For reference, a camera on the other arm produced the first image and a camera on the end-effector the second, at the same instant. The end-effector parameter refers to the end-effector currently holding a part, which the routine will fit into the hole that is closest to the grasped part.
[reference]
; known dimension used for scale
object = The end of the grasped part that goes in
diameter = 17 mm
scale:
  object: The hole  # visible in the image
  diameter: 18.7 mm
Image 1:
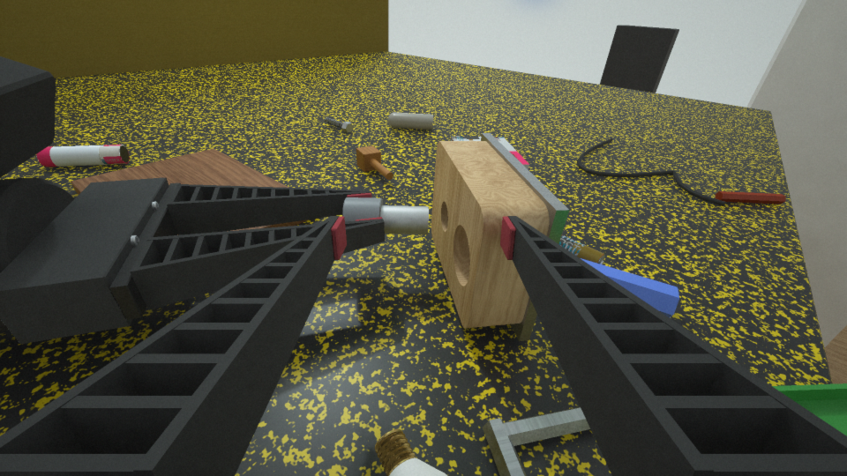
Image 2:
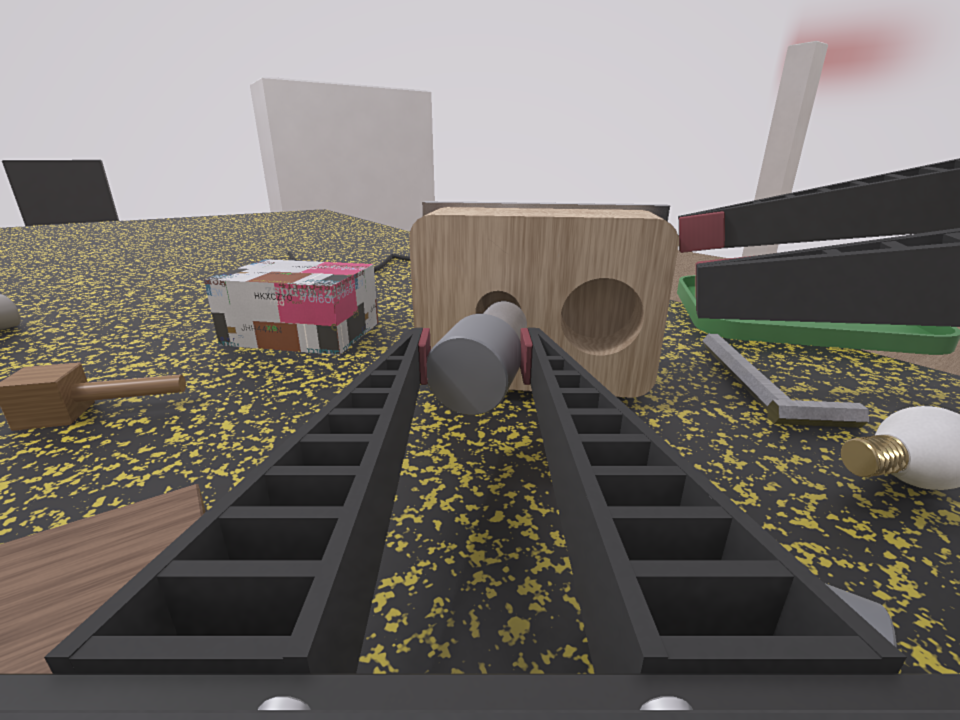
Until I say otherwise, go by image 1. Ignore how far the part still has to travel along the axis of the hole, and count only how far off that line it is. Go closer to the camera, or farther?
Farther.

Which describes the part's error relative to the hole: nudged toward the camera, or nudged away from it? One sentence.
It's nudged toward the camera.

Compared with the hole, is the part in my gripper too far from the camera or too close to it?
It's too close to the camera.

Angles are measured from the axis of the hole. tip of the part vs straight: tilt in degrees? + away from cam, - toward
-8°

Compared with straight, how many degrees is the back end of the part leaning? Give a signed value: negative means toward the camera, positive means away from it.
+8°

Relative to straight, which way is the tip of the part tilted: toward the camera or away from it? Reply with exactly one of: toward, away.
toward

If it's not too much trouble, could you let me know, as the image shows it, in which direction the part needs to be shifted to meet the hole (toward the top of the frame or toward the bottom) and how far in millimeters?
Toward the top of the frame, 2.1 mm

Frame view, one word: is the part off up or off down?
down

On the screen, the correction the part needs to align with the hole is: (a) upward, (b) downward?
(a) upward

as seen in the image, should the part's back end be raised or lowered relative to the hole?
it should be lowered.

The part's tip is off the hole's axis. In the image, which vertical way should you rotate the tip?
Up

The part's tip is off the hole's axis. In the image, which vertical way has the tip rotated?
Down
